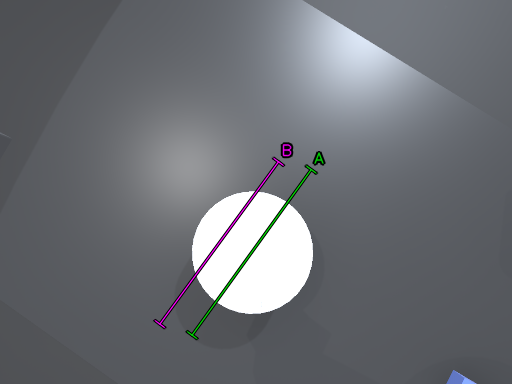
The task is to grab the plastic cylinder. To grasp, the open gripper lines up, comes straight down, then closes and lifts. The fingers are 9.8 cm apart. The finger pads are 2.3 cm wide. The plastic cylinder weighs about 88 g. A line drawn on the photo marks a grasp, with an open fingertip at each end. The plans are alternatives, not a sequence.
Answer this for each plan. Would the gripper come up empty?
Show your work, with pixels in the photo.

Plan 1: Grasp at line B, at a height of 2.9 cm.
Open fingertips: (159, 324) and (278, 161)
Way in: clear.
The fingers overlap it by 1.1 cm from their tips.
Width at the pads: 5.4 cm
Once gripped, the pads press on it about 10° from head-on.
Weight: about 88 g
Center of mass: (252, 248), 1.5 cm horizontally from the middle of where it's gripped
The pads can hold that.
Answer: No

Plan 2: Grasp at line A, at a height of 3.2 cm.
Open fingertips: (192, 335) and (311, 169)
Way in: clear.
The fingers overlap it by 0.9 cm from their tips.
Width at the pads: 5.5 cm
Once gripped, the pads press on it head-on.
Weight: about 88 g
Center of mass: (252, 248), 0.0 cm horizontally from the middle of where it's gripped
The pads can hold that.
Answer: No
